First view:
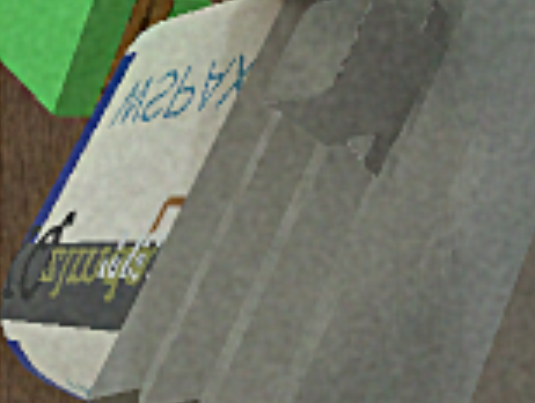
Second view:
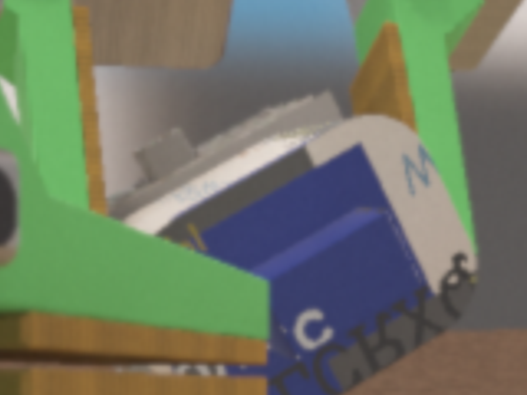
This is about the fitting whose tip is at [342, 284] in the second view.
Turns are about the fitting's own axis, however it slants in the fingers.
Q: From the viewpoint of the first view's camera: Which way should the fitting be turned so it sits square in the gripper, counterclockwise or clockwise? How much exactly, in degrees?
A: counterclockwise, 28.6°
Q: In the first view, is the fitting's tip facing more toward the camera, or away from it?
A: away
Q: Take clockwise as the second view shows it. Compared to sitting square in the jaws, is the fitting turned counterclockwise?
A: yes
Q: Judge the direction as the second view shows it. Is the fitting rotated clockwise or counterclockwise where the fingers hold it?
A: counterclockwise
